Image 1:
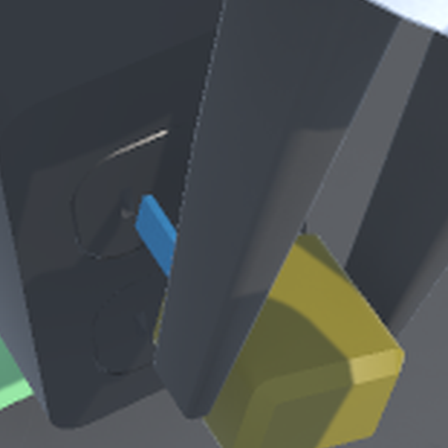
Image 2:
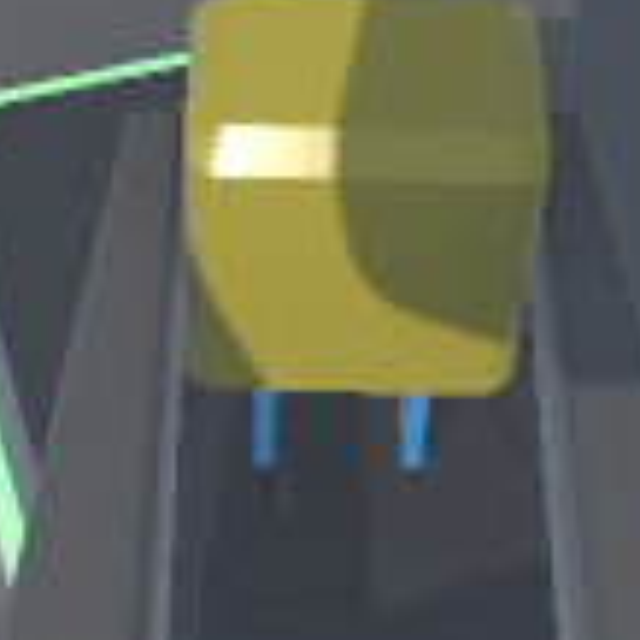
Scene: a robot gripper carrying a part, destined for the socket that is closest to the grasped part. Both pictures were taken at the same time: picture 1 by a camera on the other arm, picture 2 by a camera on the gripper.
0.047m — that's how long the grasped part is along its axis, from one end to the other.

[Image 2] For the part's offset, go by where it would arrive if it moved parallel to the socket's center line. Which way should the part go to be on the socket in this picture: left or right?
right

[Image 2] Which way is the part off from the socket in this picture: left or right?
left

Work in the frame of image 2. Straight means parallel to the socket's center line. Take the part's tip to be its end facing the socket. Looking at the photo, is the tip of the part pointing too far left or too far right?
It's pointing too far left.

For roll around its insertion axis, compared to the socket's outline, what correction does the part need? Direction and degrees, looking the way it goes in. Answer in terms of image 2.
Counterclockwise 18°

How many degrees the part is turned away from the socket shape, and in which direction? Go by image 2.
18° clockwise
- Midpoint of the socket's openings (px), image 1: (162,187)
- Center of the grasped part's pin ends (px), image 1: (178,203)
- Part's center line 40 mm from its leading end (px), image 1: (303,386)
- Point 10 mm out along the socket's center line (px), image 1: (193,230)
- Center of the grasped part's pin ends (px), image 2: (336,440)
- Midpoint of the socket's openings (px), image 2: (344,467)
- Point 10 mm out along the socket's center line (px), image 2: (347,398)
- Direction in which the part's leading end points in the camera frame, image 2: [-0.04, 0.76, 0.64]
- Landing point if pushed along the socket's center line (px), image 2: (335,465)
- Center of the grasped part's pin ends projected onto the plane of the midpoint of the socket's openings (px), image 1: (166,187)

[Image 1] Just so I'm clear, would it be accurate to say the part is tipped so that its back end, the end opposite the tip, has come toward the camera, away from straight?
Yes

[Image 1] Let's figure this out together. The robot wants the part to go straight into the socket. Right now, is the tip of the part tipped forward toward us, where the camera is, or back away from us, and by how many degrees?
Back away from us, 2 degrees.

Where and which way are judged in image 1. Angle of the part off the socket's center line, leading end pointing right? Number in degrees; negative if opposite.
0

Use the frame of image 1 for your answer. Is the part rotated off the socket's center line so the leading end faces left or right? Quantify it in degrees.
0°
